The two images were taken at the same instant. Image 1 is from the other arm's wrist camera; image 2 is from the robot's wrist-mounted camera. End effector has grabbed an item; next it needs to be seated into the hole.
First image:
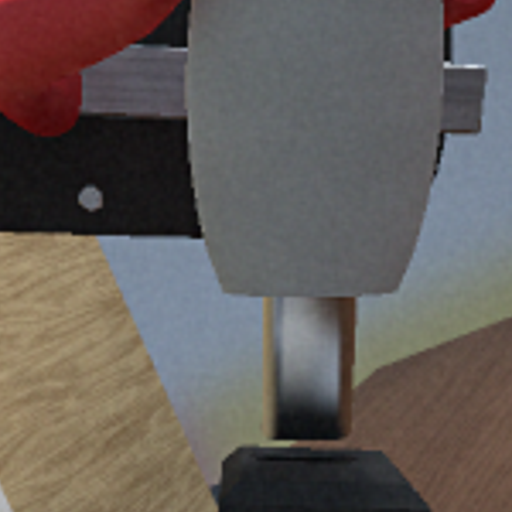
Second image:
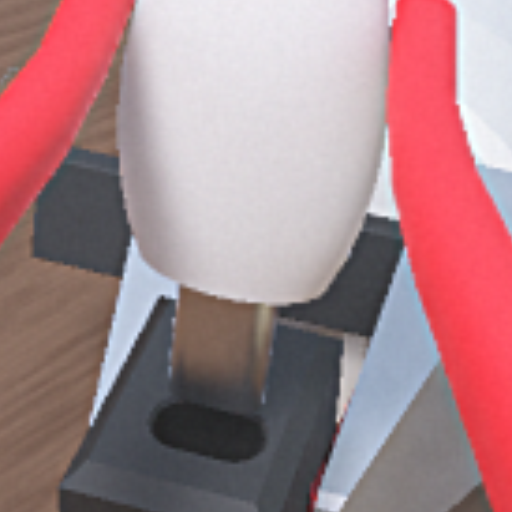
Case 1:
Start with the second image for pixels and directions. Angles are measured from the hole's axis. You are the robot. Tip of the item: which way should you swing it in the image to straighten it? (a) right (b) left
a

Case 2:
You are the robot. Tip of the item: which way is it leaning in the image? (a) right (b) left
b

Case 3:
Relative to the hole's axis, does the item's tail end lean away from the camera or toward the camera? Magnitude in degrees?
6° away

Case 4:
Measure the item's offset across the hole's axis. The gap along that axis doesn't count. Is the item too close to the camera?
No.

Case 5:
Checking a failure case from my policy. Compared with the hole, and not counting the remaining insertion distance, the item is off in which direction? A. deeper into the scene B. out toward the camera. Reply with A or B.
A

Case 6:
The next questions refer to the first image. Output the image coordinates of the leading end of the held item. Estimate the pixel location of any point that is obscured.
(306, 435)

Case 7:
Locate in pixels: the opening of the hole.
(303, 456)

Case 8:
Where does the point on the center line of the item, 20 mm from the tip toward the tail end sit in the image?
(310, 265)

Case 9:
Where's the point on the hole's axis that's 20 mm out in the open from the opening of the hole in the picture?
(312, 291)

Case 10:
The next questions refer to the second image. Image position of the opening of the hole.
(208, 428)

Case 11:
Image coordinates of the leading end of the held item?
(215, 393)

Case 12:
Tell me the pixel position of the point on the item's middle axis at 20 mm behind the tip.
(235, 245)

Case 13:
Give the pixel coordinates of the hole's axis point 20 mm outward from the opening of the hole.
(213, 294)

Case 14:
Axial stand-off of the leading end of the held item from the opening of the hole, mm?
3.1 mm

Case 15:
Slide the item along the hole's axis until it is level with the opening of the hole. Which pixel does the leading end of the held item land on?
(215, 412)

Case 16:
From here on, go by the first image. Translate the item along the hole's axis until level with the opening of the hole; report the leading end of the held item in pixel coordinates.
(305, 459)

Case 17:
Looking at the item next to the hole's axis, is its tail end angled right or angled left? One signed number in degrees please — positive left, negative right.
2

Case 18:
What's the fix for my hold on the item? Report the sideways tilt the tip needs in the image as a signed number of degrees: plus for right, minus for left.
-2°
